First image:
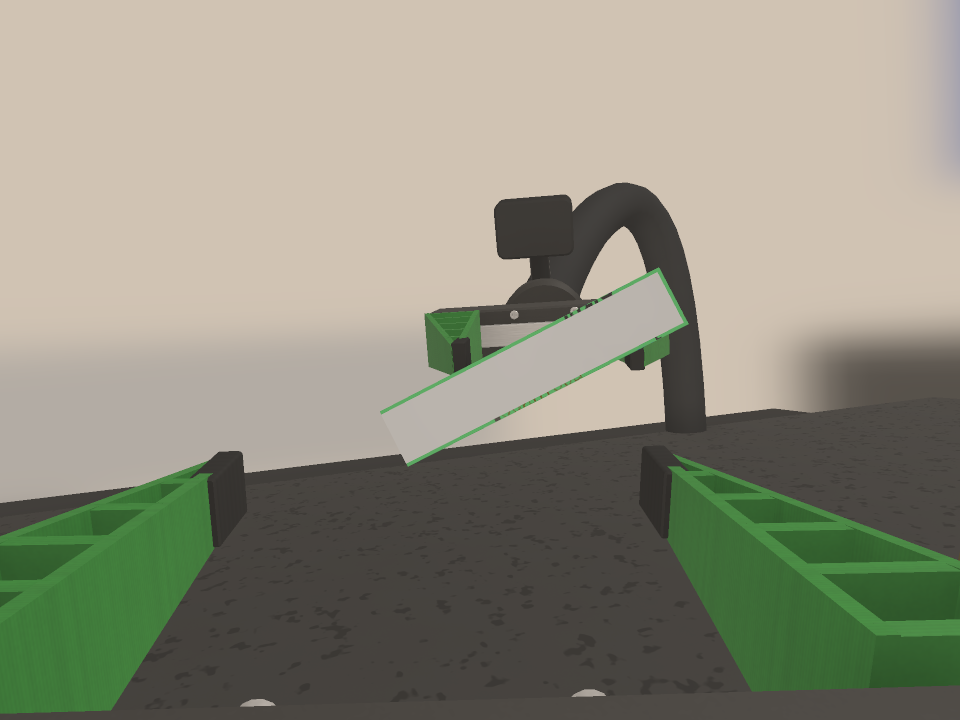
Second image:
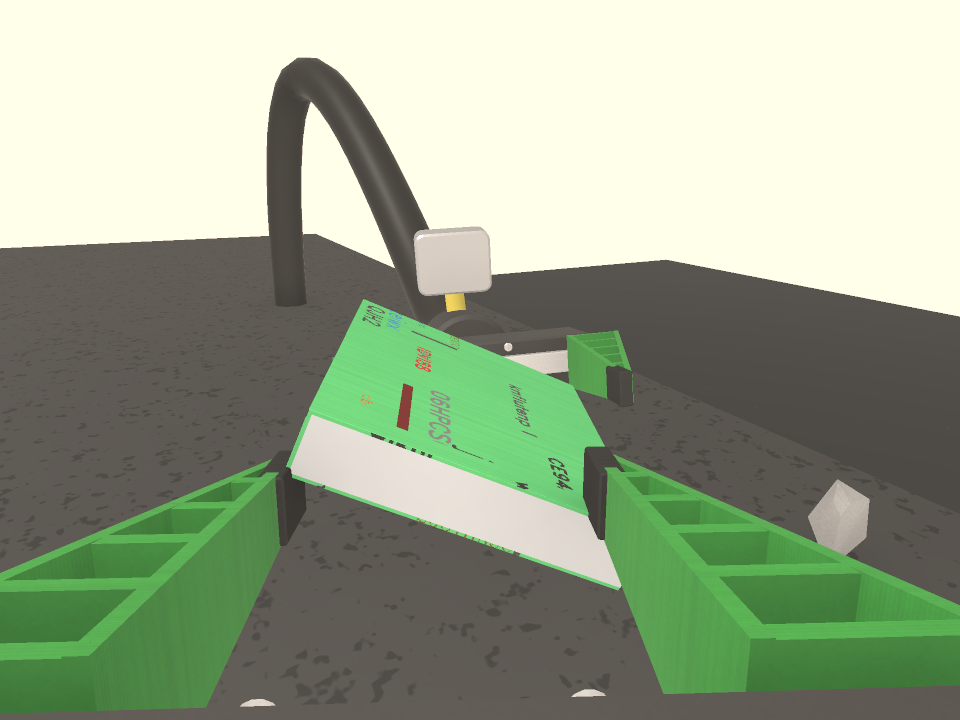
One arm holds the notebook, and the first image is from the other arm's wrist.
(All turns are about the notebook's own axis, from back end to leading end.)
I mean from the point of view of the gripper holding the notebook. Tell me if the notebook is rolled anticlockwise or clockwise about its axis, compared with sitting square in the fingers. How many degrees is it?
Clockwise, 24.2°
